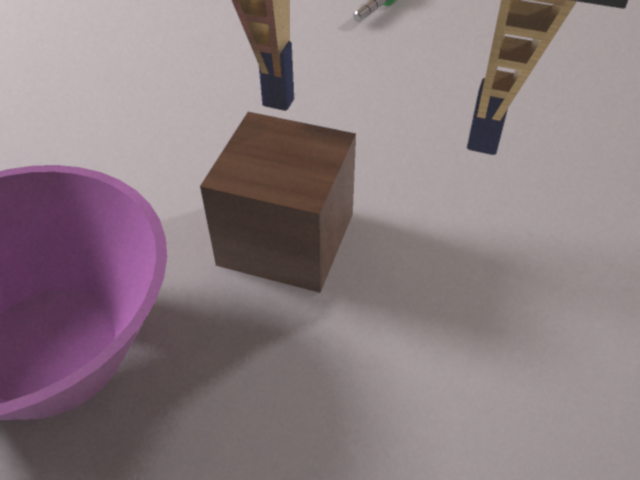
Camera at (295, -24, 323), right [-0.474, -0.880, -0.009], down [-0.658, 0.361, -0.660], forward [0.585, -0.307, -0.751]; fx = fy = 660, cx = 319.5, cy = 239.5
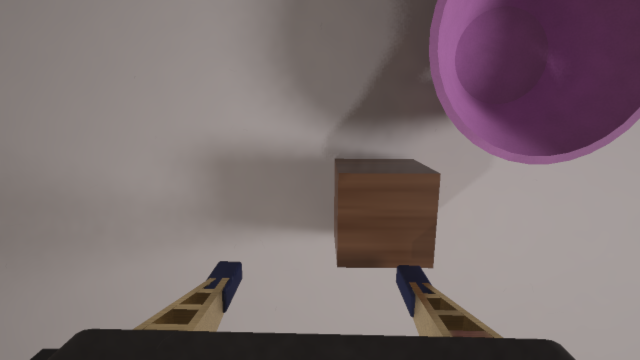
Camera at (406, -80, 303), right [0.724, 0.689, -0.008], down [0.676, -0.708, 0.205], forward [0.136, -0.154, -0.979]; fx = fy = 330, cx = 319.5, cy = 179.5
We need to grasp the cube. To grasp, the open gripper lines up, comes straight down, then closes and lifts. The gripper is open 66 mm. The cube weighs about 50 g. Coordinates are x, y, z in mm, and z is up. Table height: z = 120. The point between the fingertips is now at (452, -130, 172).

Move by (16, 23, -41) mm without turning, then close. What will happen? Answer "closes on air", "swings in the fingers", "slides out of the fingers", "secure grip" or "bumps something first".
secure grip

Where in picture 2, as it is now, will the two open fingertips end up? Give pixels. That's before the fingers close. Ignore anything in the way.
(309, 227) and (430, 229)
